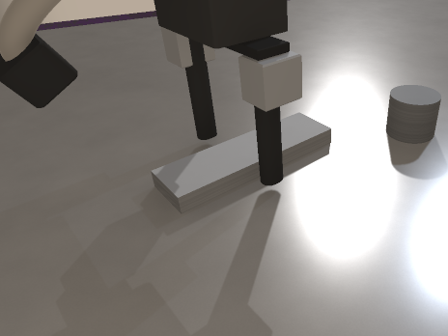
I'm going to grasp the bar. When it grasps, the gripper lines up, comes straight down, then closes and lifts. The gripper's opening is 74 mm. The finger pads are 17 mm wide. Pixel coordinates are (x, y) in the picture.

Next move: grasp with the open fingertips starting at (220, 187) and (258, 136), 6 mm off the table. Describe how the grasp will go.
A finger hits the bar on the way in.
